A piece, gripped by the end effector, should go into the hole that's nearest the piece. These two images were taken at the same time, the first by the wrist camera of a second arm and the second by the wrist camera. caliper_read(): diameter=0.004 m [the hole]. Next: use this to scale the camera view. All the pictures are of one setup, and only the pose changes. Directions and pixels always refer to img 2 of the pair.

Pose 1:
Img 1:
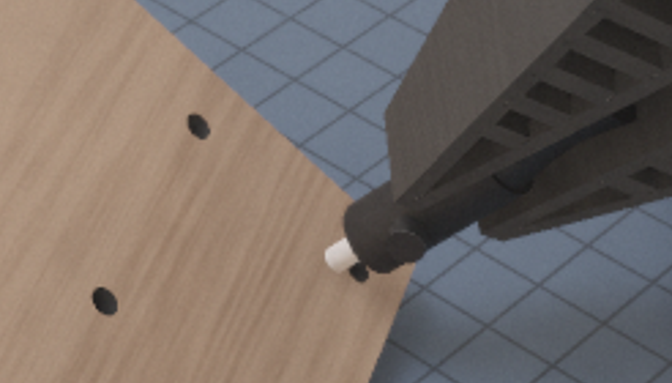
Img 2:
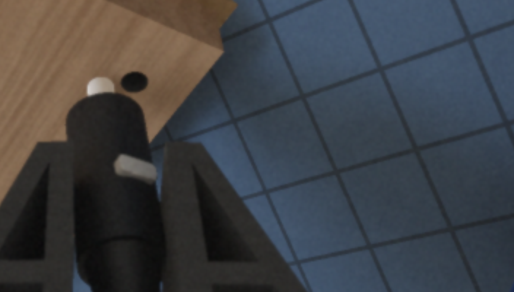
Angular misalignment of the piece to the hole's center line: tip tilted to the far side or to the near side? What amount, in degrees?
near side, 1 degree
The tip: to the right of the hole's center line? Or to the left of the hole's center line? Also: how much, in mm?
left, 5 mm
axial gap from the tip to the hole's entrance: 1 mm

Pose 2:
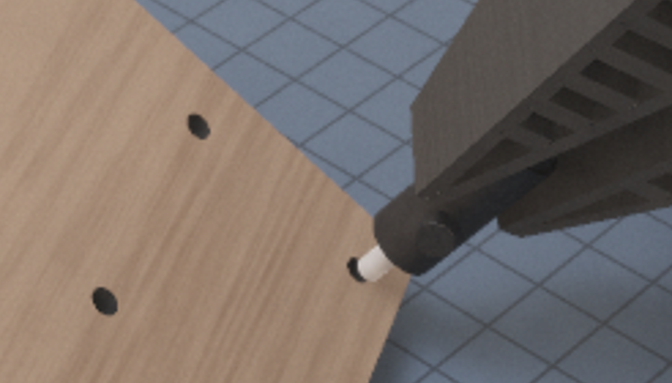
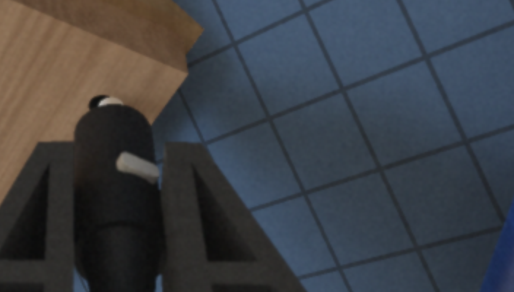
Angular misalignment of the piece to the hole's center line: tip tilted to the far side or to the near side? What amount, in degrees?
far side, 7 degrees
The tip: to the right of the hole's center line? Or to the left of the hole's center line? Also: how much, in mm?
right, 1 mm
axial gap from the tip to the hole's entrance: 1 mm

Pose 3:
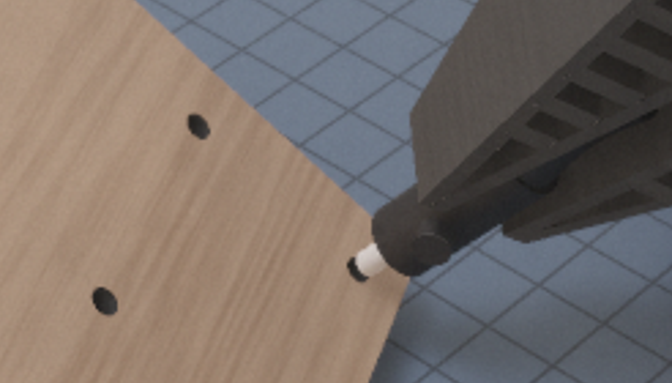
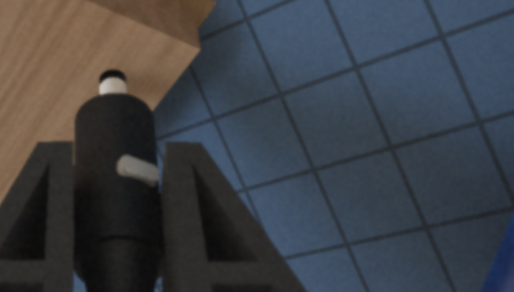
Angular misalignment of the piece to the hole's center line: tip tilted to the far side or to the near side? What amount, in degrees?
0 degrees
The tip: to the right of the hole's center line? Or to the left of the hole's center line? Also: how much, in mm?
0 mm
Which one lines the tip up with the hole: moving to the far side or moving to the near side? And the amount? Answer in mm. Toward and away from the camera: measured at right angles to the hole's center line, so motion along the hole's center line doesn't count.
0 mm
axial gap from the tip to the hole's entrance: 2 mm

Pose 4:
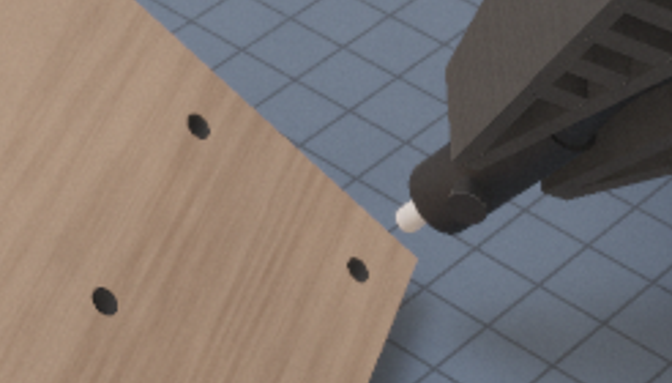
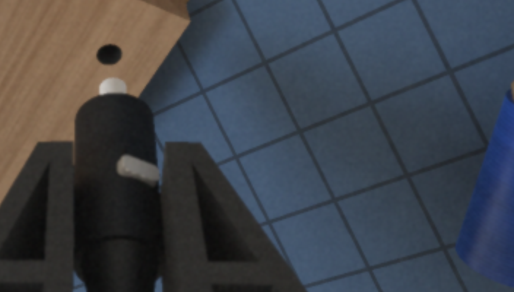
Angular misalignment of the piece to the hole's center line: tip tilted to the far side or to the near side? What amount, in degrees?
near side, 3 degrees
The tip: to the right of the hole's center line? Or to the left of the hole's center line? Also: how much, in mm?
0 mm
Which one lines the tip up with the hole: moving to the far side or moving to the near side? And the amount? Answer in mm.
far side, 2 mm
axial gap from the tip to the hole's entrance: 11 mm

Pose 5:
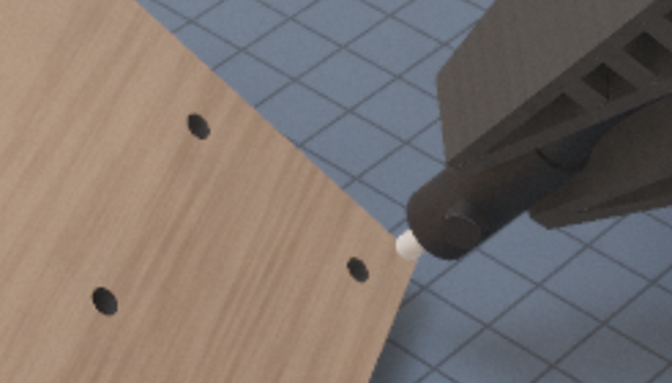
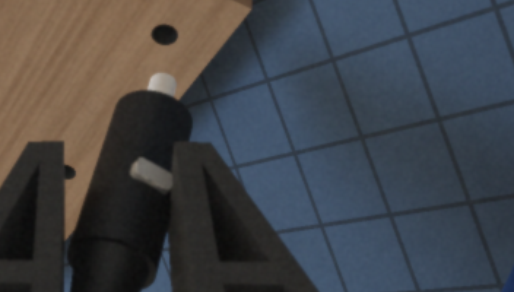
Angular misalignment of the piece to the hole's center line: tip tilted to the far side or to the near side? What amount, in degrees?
near side, 2 degrees
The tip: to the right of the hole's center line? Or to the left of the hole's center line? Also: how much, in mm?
right, 1 mm
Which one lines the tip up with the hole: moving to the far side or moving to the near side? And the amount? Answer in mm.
near side, 1 mm
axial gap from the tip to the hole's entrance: 9 mm
